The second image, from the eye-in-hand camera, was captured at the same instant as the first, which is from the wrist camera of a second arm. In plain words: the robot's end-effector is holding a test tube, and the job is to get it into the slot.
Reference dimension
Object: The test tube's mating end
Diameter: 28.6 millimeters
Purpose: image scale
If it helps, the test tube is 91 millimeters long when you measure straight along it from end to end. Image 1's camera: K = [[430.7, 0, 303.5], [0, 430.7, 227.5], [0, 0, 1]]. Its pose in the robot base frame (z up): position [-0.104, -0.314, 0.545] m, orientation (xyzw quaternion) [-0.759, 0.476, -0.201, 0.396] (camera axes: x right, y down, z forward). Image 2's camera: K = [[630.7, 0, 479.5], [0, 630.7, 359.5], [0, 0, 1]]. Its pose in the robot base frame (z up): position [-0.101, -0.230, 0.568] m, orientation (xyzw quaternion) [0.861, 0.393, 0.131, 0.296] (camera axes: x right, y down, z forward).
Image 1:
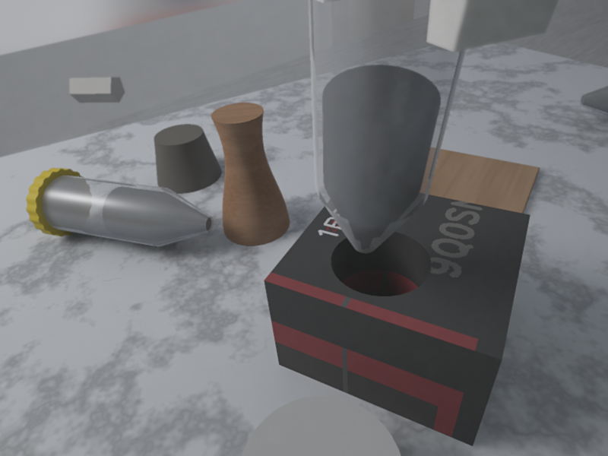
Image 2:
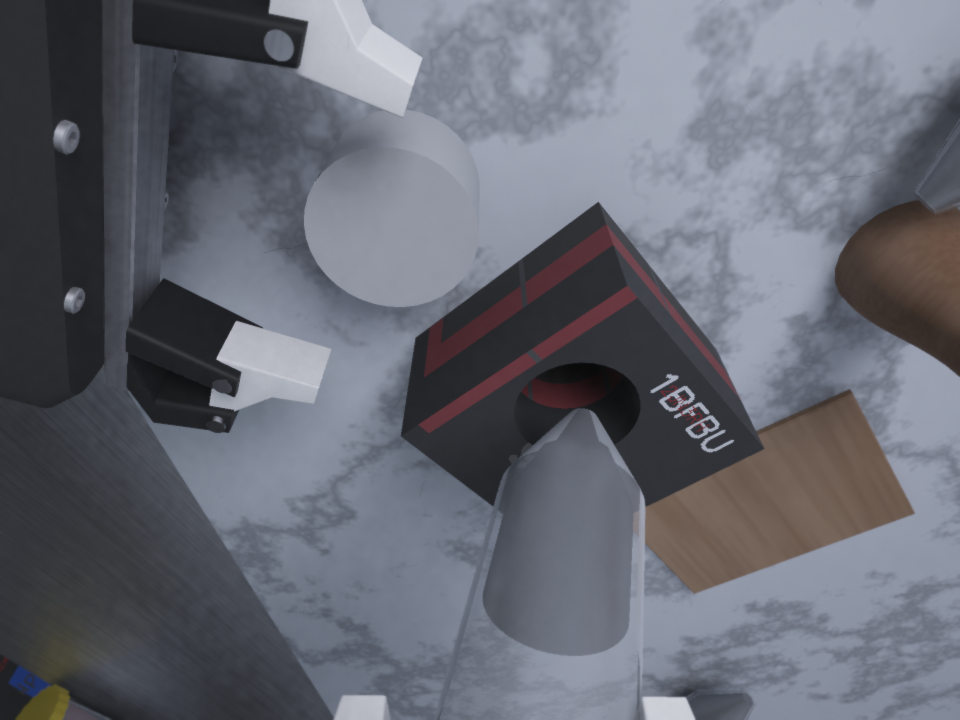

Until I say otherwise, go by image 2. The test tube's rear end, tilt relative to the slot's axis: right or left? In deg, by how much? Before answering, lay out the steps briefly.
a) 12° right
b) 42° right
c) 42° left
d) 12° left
Leading end at (582, 420)
50 mm back along its center line: (554, 610)
If it were straight, that would be at (619, 626)
The difference has a component of 60.8 px left
At about 6.05 px/mm, that's 60.8 / 6.05 = 10.0 mm
Its rear end leans asin(10.0 / 50) = 12° that way, so its leading end points right
Final answer: d
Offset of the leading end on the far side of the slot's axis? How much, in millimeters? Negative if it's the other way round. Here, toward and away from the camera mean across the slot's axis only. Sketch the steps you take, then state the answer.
Image 2: leading end at (582, 420), slot at (576, 412)
Image 1: leading end at (364, 243), slot at (380, 260)
Let g be the gap along the axis, d the offset away from image 2's camera, and s the offset to the right in image 2
s ≈ 1.0 mm
In image 2 it looks 2.1 mm out along the axis: 0.68 g + 0.73 d = 2.1
In image 1 it looks -4.7 mm across the axis (right is positive): 0.72 d - 0.69 s = -4.7
Solving: g = 9.1 mm, d = -5.6 mm
Final answer: -5.6
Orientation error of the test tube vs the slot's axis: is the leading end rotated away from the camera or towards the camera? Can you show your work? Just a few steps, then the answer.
If it were straight, the test tube would be seen about 44° from end-on
It's seen about 39° from end-on
Its rear end leans 44 - 39 = 5° towards the camera, so its leading end points away from the camera
Final answer: away
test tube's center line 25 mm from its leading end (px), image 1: (371, 183)
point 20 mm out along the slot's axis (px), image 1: (382, 207)
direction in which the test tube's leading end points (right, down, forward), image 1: [0.04, 0.64, 0.77]
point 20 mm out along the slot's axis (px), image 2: (587, 473)
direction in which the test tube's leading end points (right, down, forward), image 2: [0.22, -0.55, 0.80]
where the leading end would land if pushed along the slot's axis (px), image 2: (578, 394)
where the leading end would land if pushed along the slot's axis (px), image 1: (364, 266)
